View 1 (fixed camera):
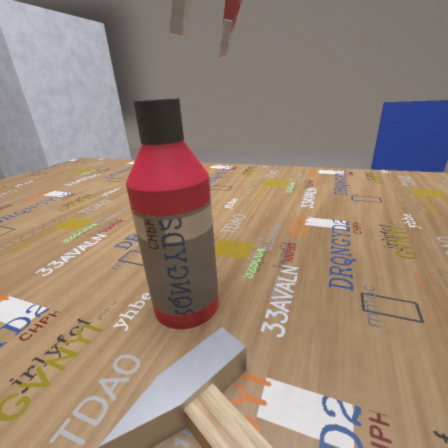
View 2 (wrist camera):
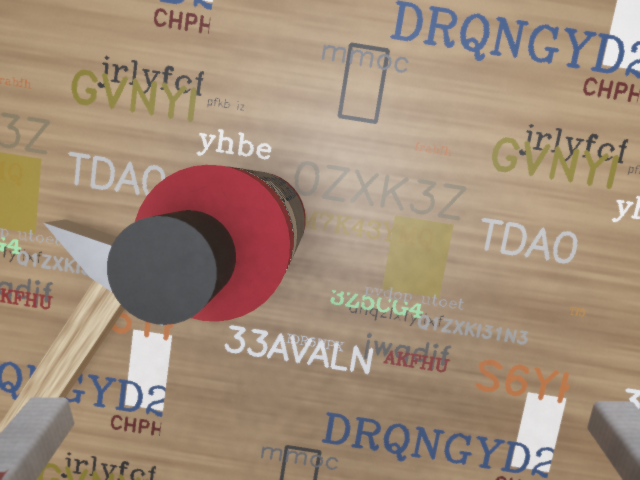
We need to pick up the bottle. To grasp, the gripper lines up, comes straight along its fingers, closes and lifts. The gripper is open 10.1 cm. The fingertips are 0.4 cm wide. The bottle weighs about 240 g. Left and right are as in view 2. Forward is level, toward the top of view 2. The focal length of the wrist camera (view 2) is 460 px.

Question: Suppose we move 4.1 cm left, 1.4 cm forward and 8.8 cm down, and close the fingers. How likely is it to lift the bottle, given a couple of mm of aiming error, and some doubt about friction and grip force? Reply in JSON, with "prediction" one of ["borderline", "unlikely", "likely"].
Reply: {"prediction": "likely"}

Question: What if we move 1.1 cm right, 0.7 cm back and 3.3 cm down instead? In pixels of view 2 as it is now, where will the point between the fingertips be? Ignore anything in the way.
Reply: [367, 375]

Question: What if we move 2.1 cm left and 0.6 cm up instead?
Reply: [213, 428]

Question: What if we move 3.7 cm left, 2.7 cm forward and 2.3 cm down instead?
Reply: [174, 256]

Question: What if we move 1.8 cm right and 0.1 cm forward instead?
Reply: [423, 409]
